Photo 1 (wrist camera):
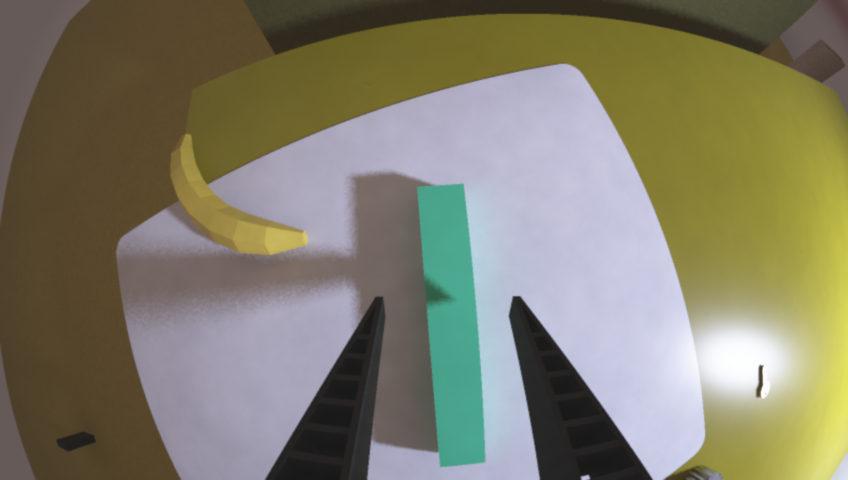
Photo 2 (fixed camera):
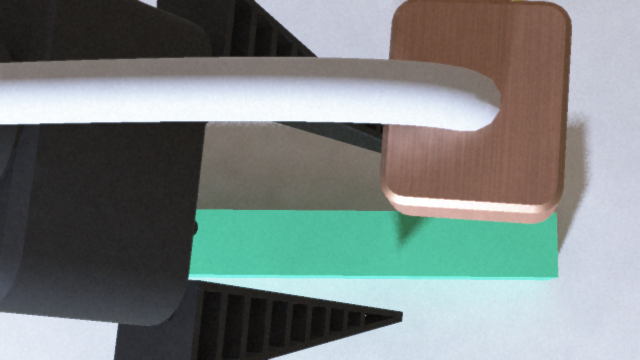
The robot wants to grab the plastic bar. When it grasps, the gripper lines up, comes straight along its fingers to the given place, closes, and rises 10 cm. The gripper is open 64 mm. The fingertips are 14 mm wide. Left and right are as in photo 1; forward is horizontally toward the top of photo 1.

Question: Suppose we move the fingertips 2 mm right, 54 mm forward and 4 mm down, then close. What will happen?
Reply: The fingers miss it, and close on air.

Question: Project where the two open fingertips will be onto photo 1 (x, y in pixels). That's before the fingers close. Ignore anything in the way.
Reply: [390, 205] and [508, 206]

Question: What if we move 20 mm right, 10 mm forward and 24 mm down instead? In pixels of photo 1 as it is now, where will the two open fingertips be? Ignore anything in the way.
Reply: [425, 288] and [532, 286]

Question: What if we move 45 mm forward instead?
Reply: [385, 218] and [507, 218]
